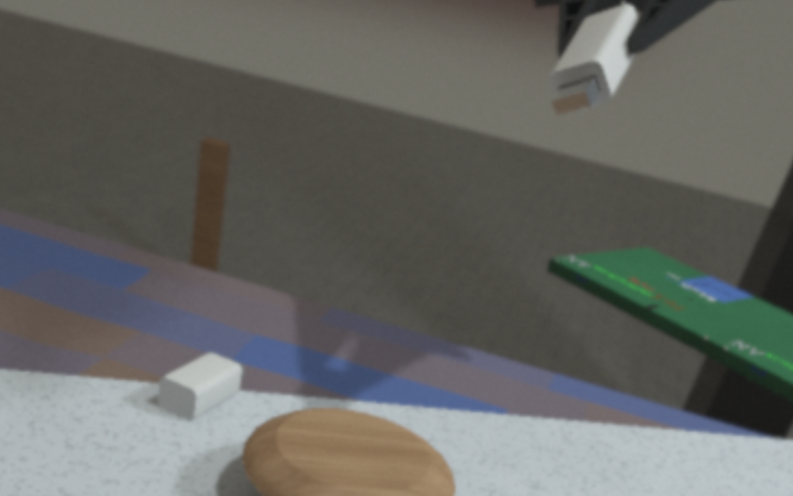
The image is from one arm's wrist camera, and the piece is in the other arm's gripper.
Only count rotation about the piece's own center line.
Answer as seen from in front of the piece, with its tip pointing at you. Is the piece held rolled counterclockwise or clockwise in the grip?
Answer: Counterclockwise
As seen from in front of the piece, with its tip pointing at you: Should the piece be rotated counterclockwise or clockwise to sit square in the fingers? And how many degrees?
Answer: Clockwise, 9.9°
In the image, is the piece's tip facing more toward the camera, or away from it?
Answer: Toward
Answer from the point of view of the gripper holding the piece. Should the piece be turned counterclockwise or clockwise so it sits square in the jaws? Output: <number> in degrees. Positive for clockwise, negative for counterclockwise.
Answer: -9.9
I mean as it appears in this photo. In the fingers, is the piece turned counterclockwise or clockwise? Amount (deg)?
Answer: Counterclockwise, 9.9°
